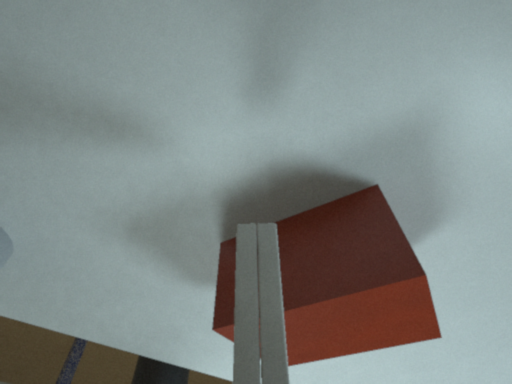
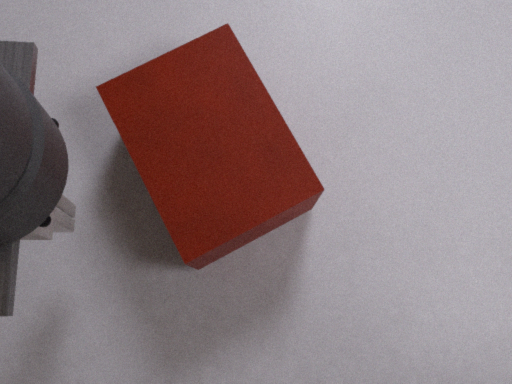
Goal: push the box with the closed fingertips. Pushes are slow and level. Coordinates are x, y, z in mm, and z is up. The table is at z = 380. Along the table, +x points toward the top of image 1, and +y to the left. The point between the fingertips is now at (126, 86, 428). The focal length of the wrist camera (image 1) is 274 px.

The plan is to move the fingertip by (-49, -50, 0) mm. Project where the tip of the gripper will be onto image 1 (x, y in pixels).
(347, 288)

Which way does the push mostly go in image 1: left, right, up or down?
right

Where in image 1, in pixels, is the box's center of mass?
(322, 286)

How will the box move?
It slides, and turns clockwise by about 20° (seen from above).
